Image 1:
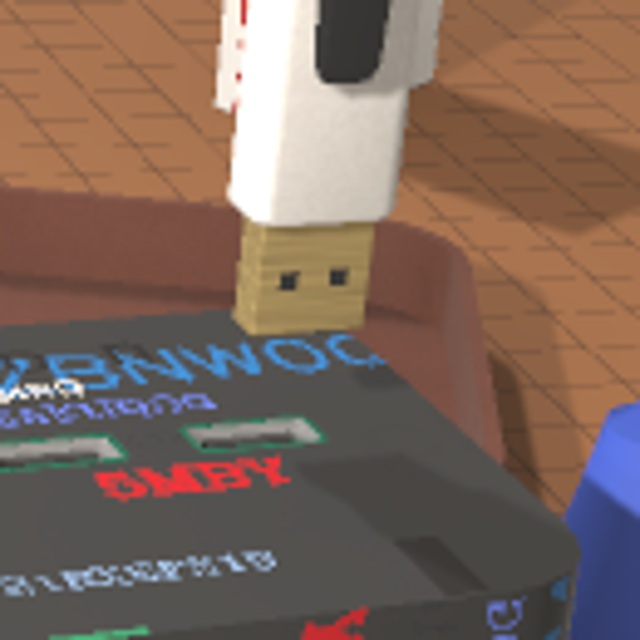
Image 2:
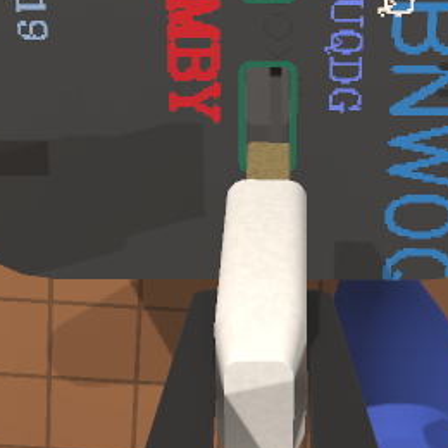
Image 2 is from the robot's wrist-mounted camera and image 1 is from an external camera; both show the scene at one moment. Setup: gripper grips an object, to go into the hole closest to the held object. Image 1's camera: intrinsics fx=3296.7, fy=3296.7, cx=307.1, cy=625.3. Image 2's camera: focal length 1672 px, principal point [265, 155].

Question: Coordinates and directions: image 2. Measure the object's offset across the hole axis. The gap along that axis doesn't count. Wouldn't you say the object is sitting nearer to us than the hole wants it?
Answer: No
